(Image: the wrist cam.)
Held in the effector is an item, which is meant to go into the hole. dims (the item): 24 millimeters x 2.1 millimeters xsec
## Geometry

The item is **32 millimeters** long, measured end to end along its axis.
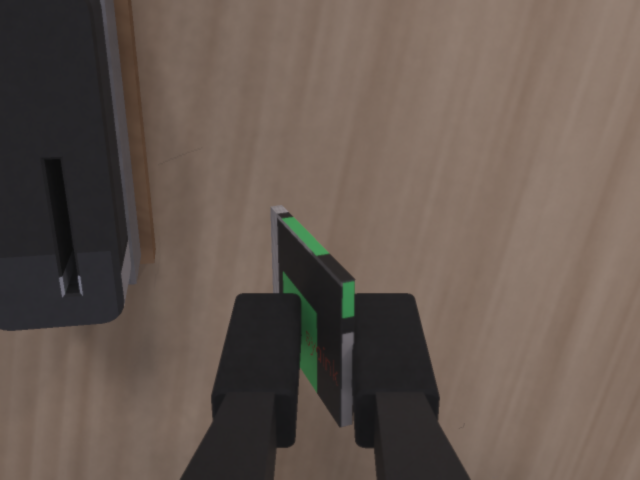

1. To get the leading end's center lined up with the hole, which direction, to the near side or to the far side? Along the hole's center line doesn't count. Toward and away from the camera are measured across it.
near side
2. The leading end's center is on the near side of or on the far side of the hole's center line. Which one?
far side
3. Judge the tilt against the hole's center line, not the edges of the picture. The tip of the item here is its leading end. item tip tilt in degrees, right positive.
-12
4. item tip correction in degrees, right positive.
12
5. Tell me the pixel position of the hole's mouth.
(62, 229)
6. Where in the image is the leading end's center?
(277, 268)
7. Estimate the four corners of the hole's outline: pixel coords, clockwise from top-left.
(43, 160), (60, 159), (79, 293), (64, 295)
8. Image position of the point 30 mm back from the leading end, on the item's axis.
(342, 350)
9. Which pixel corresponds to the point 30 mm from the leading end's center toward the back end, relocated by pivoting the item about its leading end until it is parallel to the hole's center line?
(300, 356)
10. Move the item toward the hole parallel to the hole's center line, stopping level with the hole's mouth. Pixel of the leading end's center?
(276, 264)
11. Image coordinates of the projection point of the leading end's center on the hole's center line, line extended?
(61, 233)
